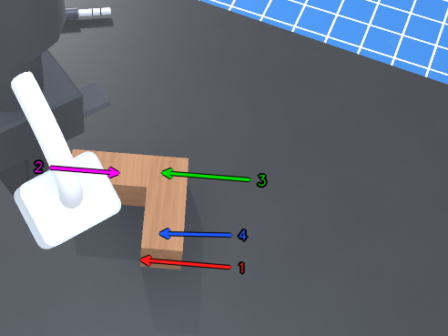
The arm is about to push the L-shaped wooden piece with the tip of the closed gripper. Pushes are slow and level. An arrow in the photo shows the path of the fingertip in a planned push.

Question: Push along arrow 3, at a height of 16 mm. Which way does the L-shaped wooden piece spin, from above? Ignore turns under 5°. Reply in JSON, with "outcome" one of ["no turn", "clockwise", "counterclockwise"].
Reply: {"outcome": "counterclockwise"}

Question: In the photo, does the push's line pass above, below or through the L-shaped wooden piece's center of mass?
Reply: Above it

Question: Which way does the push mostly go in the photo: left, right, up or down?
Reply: left

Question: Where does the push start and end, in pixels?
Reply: From [248, 179] to [163, 172]
